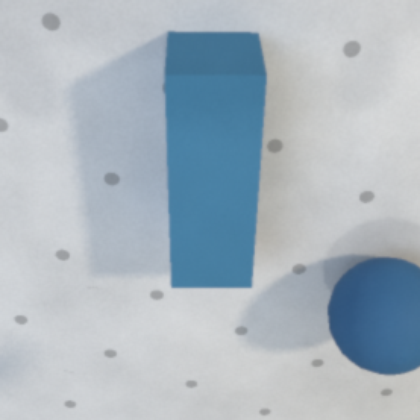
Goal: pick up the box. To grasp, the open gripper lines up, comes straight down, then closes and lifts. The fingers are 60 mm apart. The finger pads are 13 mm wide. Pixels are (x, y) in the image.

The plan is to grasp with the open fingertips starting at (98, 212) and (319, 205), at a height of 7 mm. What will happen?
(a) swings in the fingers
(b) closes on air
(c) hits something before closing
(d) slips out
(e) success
e
